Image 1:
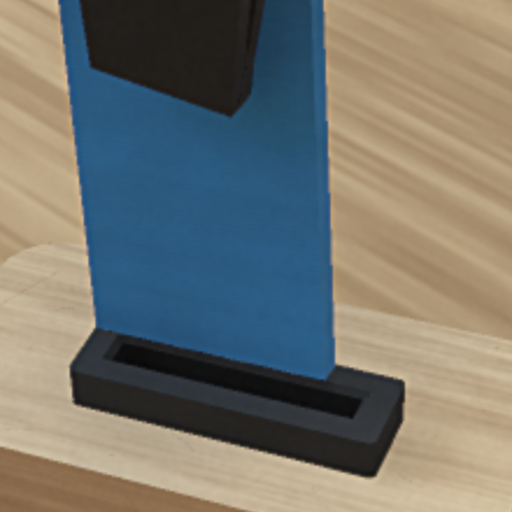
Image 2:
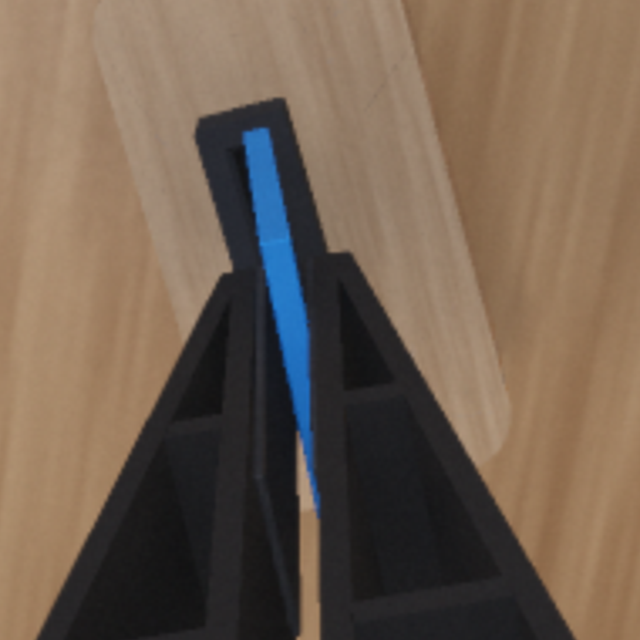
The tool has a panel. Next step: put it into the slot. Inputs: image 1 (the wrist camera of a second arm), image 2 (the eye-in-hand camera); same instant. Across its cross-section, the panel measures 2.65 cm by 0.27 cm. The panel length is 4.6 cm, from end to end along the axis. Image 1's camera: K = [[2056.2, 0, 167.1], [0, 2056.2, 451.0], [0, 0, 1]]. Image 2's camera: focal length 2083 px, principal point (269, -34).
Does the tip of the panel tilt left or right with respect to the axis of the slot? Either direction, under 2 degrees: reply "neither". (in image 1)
neither
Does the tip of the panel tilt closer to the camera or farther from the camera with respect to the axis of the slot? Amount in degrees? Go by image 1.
7 degrees closer
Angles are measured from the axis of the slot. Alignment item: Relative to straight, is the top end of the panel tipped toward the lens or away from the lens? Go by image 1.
The top end is tipped 7° away from the lens.
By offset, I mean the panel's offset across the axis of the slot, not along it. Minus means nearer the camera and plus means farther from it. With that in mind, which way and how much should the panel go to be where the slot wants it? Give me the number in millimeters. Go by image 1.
-1.9 mm
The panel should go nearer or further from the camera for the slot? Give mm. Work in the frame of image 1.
Nearer, 1.9 mm.
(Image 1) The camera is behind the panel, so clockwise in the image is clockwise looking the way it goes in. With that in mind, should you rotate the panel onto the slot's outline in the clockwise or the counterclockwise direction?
Rotate it in the counterclockwise direction.
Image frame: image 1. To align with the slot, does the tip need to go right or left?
Right
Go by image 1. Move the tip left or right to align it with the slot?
Right
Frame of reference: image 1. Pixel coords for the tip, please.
(213, 348)
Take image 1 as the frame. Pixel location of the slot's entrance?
(235, 375)
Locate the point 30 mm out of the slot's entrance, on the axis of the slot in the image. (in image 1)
(224, 136)
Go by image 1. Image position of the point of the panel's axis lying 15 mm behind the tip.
(204, 223)
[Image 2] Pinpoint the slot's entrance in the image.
(279, 264)
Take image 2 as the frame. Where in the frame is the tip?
(279, 246)
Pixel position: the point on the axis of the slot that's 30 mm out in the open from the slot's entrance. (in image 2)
(270, 375)
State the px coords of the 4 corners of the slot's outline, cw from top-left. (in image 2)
(232, 153), (260, 146), (325, 372), (297, 379)
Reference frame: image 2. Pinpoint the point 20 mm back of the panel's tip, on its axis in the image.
(289, 300)
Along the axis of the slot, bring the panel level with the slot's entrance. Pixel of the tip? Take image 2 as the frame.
(280, 239)
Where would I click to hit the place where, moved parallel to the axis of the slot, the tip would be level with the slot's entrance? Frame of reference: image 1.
(214, 364)
